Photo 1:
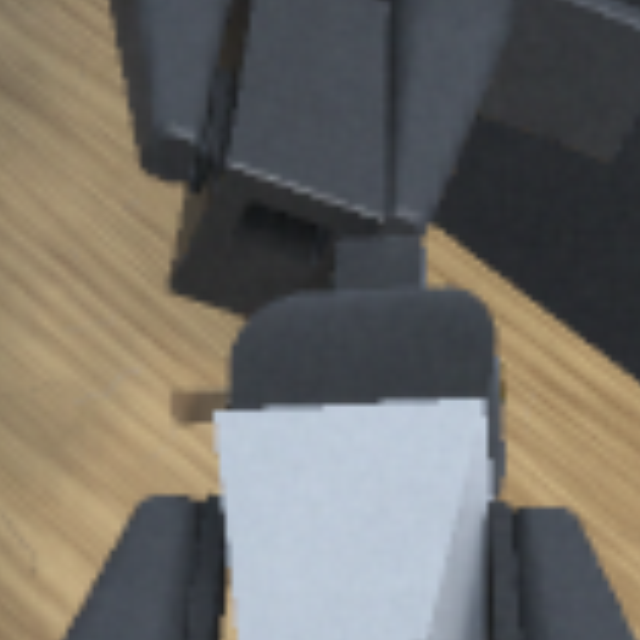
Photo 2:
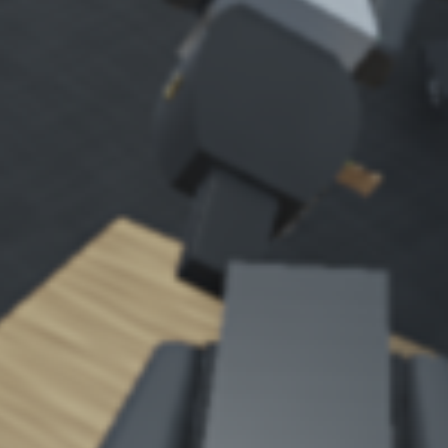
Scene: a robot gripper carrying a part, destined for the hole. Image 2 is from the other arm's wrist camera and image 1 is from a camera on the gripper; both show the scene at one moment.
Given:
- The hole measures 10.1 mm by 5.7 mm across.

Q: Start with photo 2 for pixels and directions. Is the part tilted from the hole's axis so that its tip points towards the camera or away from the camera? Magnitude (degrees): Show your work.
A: Tip at [215, 284]
50 mm back along its center line: [278, 34]
If it were straight, that would be at [247, 66]
The difference has a component of 36.8 px towards the camera
At about 5.69 px/mm, that's 36.8 / 5.69 = 6.5 mm
Its back end leans asin(6.5 / 50) = 7° that way, so its tip points away from the camera
Final answer: 7 degrees away

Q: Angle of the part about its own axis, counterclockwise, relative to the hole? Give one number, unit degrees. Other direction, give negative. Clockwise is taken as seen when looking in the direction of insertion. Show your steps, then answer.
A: Across its tip, its midline runs from [182, 268] to [248, 301]
Matched to the hole, that would run from [178, 280] to [253, 289]
So it's rolled about 29° counterclockwise
Final answer: 29
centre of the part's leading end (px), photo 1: [383, 256]
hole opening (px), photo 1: [282, 234]
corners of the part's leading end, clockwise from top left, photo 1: [340, 239], [422, 234], [425, 273], [344, 278]
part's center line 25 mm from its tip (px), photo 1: [372, 373]
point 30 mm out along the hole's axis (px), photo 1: [264, 414]
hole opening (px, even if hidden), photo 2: [308, 306]
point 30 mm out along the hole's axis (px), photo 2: [316, 160]
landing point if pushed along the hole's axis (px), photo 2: [215, 288]
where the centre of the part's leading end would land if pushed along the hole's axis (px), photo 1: [383, 253]

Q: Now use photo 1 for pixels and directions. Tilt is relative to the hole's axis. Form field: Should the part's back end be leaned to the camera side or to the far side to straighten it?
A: The back end should be leaned 9° to the far side.

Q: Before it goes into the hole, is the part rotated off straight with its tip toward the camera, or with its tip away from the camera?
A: It's rotated with its tip away from the camera.
